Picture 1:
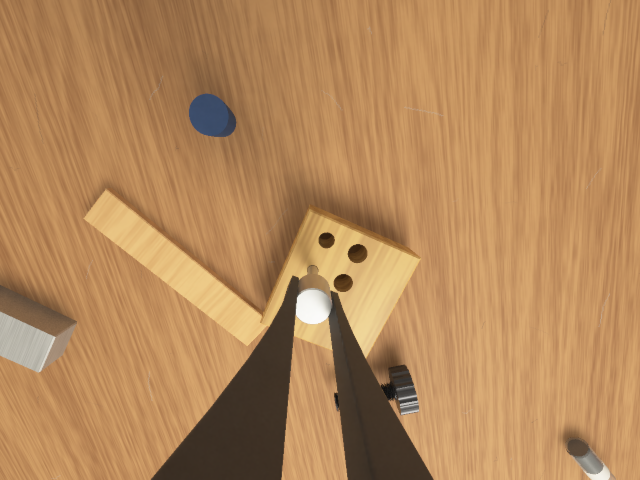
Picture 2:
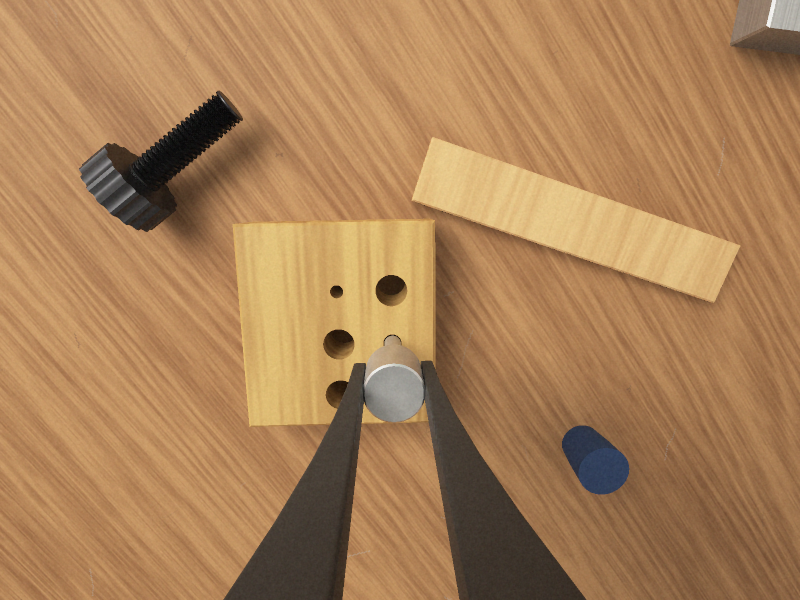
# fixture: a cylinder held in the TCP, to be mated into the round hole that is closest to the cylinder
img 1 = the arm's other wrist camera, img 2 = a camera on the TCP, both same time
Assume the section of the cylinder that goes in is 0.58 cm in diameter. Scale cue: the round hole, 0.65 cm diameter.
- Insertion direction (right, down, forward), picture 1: [-0.01, -0.24, 0.97]
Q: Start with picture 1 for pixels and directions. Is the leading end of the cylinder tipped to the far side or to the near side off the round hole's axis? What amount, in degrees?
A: 0°
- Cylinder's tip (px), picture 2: [392, 343]
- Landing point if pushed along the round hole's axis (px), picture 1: [312, 270]
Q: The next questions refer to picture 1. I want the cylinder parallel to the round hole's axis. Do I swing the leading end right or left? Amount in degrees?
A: 0°
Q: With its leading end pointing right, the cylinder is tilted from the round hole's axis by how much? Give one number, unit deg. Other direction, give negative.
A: 0
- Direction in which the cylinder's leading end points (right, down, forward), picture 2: [-0.02, -0.19, 0.98]
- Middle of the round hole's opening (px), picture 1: [312, 270]
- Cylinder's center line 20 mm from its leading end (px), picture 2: [393, 362]
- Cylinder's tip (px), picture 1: [312, 270]
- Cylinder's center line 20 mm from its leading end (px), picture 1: [312, 283]
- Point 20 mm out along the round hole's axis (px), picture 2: [393, 361]
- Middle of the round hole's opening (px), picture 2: [392, 343]
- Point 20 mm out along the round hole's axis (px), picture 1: [312, 283]
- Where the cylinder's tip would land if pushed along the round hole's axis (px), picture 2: [392, 343]
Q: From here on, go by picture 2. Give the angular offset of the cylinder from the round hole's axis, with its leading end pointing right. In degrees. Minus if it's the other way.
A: 0
